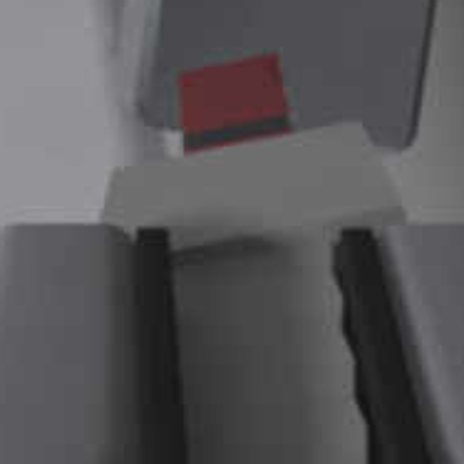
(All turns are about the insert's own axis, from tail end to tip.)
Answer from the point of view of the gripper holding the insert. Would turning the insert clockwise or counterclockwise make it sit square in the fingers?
Clockwise
